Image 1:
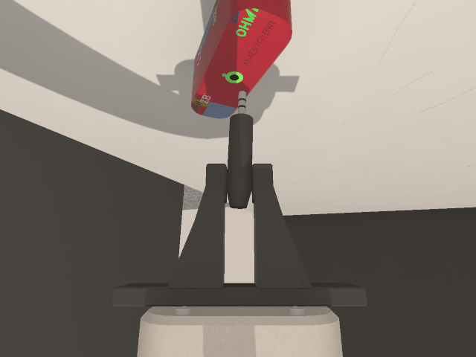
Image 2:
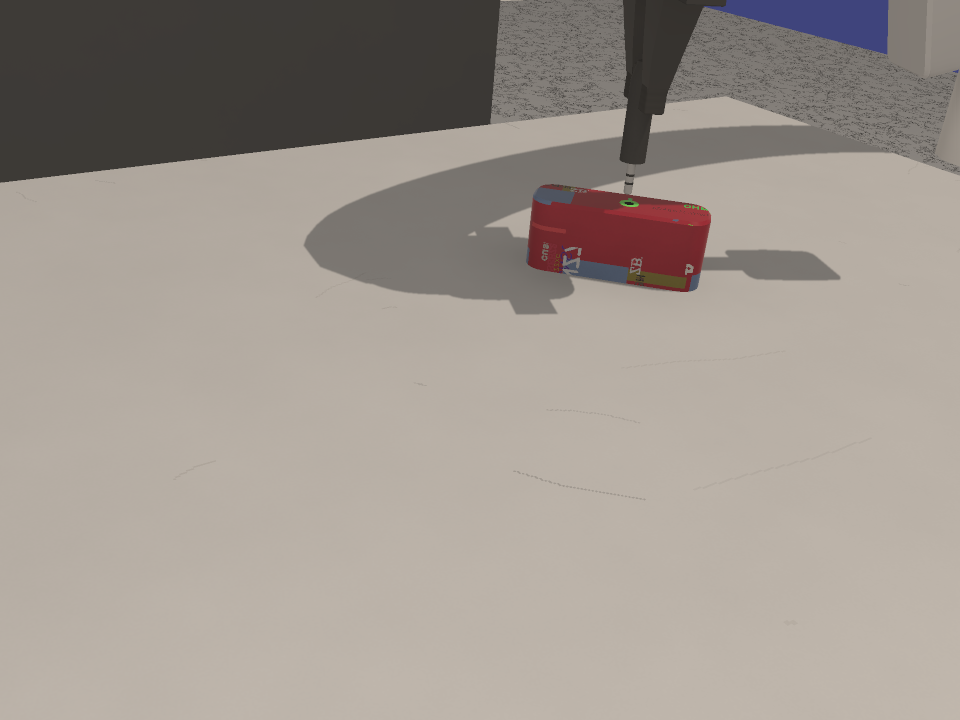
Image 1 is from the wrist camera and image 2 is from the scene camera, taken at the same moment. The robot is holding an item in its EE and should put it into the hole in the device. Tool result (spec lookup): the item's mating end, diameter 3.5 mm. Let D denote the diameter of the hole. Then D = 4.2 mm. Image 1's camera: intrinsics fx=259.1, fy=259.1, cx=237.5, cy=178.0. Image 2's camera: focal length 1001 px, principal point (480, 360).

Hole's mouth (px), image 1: (234, 77)
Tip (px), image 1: (242, 92)
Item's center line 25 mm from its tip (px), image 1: (240, 142)
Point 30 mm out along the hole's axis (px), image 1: (232, 137)
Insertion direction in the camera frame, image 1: [0.02, -0.96, 0.28]
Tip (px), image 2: (627, 193)
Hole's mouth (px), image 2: (629, 203)
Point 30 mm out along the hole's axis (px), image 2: (640, 133)
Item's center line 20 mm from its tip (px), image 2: (634, 146)
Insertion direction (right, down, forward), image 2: [-0.08, 0.87, 0.48]
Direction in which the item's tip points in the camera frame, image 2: [-0.07, 0.88, 0.47]
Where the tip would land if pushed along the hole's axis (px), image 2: (625, 206)
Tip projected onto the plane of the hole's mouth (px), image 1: (242, 81)
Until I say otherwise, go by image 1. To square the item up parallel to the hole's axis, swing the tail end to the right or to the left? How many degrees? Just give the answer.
Right, 1°
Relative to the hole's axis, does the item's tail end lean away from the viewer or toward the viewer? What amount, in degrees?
0°
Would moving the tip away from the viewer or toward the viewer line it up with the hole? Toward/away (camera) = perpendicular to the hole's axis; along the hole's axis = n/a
Toward
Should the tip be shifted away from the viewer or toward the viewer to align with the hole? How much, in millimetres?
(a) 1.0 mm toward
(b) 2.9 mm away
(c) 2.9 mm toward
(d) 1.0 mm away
c
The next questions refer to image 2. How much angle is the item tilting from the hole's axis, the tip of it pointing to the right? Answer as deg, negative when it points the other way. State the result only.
0
